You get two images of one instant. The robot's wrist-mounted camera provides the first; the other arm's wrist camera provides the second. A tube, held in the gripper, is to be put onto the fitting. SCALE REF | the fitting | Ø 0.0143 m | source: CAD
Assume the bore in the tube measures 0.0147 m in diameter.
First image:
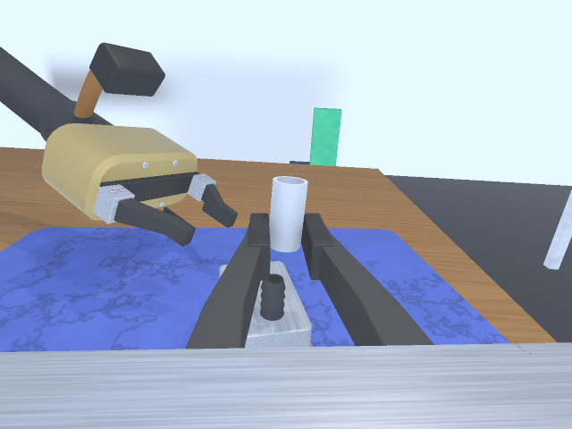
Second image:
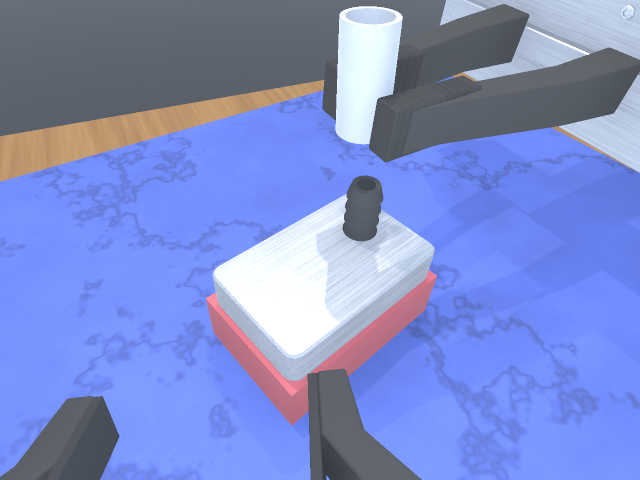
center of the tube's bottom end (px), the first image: [283, 245]
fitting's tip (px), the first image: [273, 279]
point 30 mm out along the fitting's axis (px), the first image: [275, 230]
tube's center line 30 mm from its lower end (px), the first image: [289, 193]
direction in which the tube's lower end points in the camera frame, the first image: [-0.08, 0.95, 0.32]
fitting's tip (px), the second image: [366, 184]
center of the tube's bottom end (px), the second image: [361, 130]
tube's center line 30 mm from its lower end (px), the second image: [368, 40]
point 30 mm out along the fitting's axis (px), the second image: [378, 111]
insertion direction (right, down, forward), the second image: [-0.05, 0.70, 0.71]
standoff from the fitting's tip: 20.7 mm
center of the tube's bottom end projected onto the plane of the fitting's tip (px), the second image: [355, 178]
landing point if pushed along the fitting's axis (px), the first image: [282, 277]
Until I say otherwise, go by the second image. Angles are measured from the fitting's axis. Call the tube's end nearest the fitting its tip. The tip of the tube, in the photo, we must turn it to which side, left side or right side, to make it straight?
left
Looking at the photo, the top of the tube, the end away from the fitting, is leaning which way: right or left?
left
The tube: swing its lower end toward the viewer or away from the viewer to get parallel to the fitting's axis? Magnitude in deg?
away, 1 deg
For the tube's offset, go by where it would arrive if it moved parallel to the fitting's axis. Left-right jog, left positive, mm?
-4.5 mm
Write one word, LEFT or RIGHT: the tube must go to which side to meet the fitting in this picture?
RIGHT
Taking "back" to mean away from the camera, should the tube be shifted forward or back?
forward
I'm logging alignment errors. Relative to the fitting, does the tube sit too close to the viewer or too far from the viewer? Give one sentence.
It sits too far from the viewer.
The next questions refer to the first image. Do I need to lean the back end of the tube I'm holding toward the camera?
Yes.
